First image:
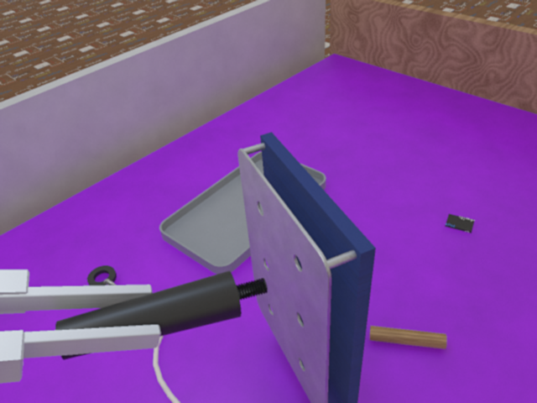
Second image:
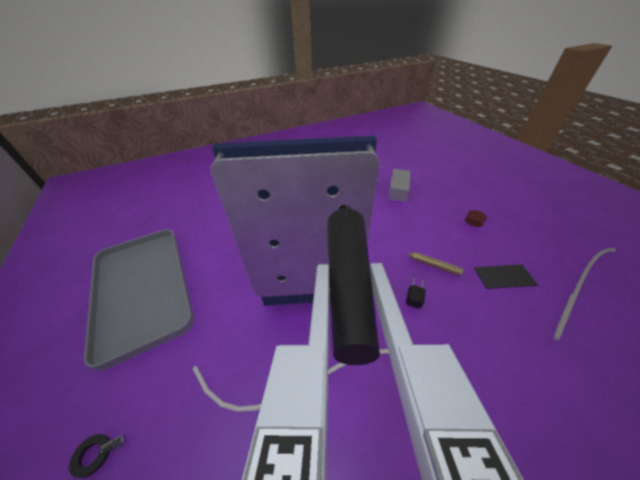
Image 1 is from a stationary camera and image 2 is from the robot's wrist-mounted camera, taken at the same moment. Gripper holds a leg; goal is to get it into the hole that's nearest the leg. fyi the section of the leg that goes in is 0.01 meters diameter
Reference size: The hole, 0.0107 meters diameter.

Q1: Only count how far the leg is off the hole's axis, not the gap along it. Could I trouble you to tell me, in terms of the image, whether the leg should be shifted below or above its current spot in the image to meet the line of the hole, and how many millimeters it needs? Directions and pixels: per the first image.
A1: Above, 5.3 mm

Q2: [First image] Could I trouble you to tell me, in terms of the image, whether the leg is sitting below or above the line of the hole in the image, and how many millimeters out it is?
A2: Below, 5.3 mm

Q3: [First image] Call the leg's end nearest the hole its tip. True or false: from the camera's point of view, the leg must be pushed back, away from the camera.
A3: True

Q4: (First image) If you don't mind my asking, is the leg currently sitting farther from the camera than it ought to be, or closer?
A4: closer

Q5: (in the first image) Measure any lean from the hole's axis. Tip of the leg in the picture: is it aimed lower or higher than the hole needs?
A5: lower

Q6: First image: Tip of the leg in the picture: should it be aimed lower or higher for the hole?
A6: higher

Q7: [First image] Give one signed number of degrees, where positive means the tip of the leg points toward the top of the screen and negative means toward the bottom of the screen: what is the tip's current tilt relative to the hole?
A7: -6.4
